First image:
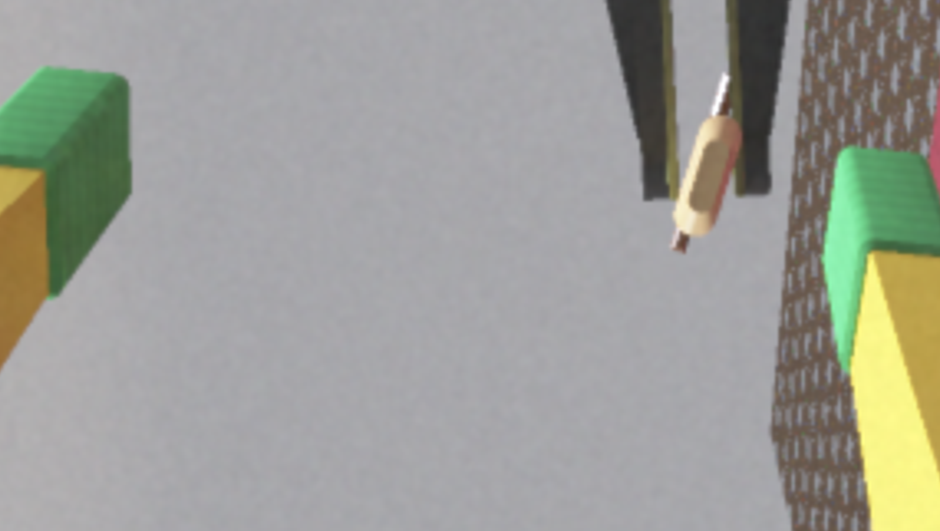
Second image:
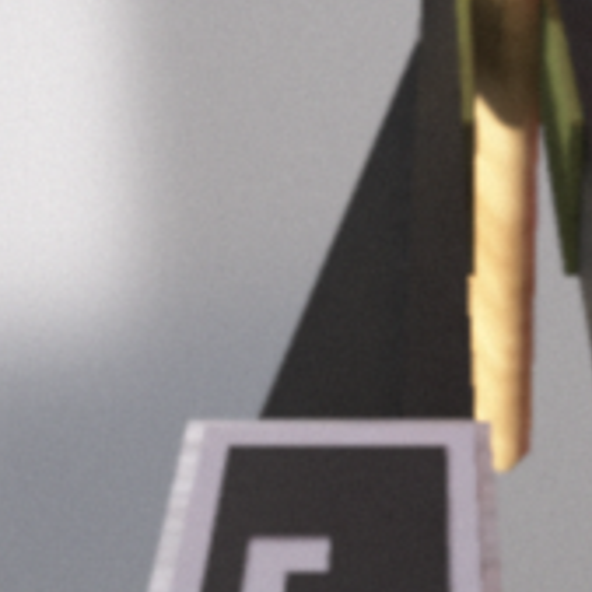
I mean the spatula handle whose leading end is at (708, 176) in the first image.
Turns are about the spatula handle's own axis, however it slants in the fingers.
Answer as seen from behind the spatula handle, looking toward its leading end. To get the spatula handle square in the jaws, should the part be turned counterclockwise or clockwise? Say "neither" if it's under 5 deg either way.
clockwise
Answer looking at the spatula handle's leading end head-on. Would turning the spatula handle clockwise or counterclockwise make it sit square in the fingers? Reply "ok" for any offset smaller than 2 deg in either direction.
counterclockwise
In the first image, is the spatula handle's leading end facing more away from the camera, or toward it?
toward
